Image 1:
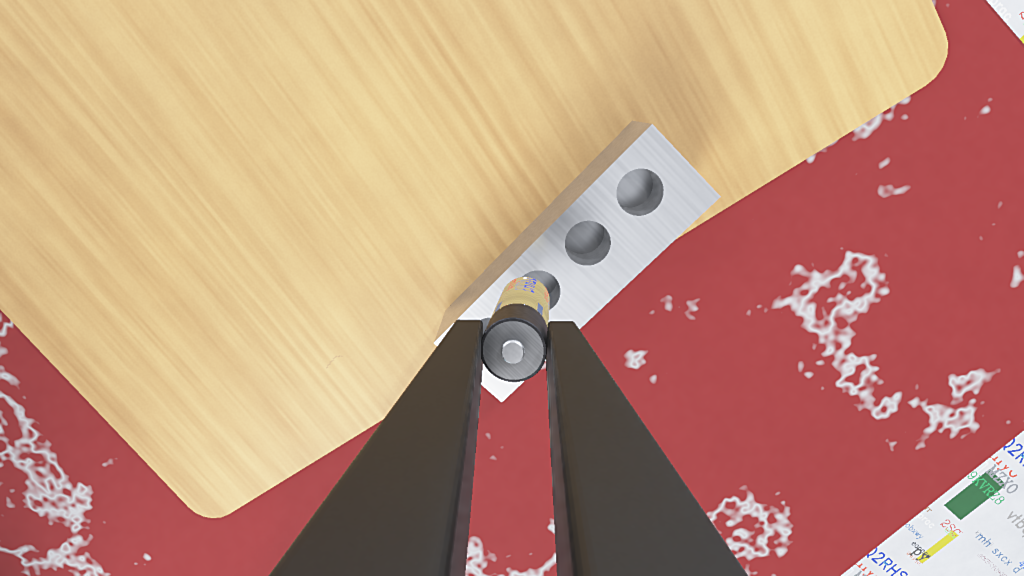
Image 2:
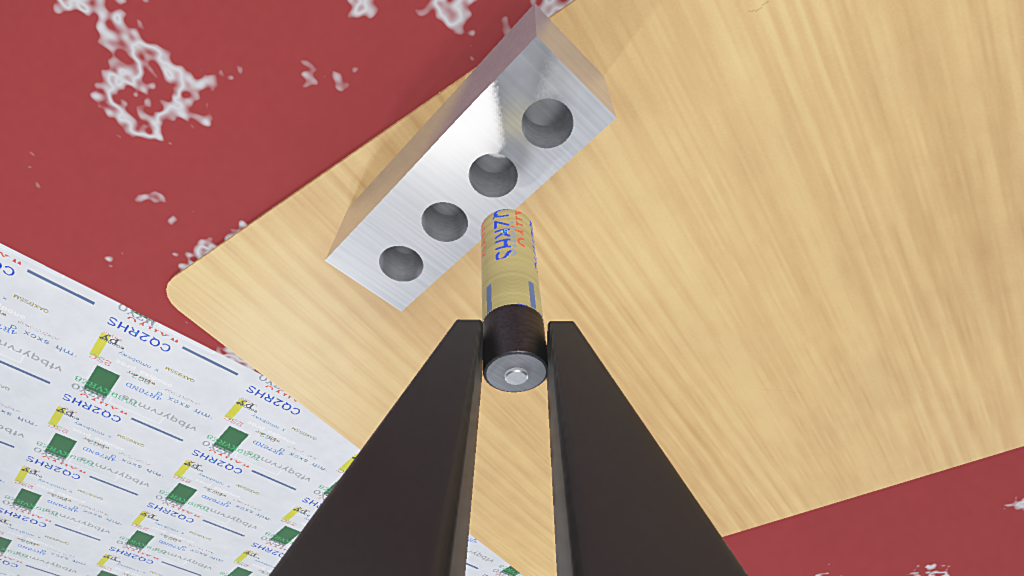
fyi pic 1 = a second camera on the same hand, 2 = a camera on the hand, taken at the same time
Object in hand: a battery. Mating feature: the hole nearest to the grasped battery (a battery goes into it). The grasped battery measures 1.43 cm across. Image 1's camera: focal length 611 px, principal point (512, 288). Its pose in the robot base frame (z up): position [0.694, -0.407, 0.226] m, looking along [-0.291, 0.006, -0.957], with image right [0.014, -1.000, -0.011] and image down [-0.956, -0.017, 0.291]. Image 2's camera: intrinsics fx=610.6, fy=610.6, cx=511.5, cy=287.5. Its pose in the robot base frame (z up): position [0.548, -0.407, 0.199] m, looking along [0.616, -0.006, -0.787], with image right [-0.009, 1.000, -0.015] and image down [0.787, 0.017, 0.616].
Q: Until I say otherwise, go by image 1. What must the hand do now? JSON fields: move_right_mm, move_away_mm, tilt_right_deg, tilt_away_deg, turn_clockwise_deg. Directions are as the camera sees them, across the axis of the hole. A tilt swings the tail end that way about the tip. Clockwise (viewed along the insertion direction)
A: {"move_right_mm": 4.2, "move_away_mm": 4.7, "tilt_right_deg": 3, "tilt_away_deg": 6, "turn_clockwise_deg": 0}
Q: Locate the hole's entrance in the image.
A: (538, 291)
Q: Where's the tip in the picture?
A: (525, 300)
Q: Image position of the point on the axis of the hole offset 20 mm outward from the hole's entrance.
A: (540, 311)
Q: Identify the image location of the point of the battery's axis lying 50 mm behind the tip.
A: (513, 350)
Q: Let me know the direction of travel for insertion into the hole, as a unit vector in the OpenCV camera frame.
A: [0.01, -0.29, 0.96]
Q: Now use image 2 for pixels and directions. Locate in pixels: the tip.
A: (506, 229)
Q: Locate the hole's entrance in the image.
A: (493, 176)
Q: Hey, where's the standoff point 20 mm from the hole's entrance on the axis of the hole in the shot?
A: (490, 210)
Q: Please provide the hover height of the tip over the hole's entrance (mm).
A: 22.5 mm
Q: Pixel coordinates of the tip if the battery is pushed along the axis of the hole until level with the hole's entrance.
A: (508, 189)
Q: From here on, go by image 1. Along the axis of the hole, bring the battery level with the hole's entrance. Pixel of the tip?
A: (524, 279)
